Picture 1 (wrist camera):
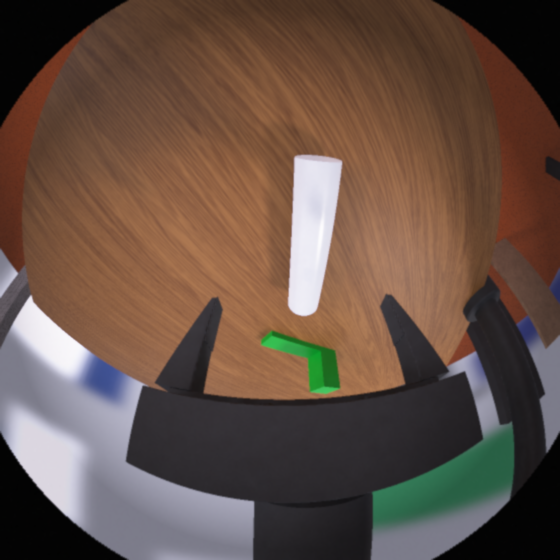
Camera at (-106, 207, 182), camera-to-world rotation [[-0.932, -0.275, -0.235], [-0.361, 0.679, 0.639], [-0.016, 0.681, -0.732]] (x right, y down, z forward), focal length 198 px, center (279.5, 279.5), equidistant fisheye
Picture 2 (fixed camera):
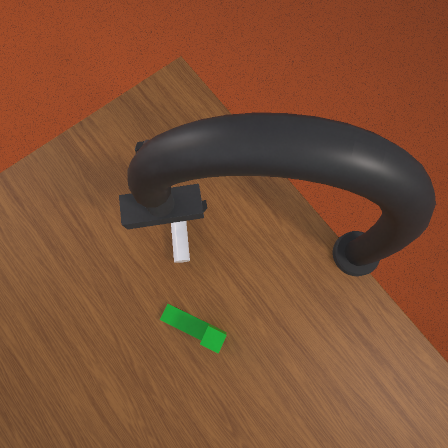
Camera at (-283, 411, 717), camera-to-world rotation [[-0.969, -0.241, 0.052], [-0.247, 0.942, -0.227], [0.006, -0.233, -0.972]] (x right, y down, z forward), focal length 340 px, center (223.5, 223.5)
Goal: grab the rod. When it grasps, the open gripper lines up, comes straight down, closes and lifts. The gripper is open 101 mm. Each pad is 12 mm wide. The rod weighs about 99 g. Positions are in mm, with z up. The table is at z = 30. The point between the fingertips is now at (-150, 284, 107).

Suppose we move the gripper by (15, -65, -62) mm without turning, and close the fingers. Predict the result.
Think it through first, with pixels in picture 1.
Open fingertips: (241, 167) and (384, 171)
Their height above the table: 14 mm
Way in: clear.
The fingers overlap it by 17 mm from their tips.
Width at the pads: 31 mm
Once gripped, the pads press on it head-on.
Weight: about 99 g
Center of mass: (310, 246), 68 mm horizontally from the middle of where it's gripped
The pads can hold that.
Answer: It's held firmly, and lifts cleanly.
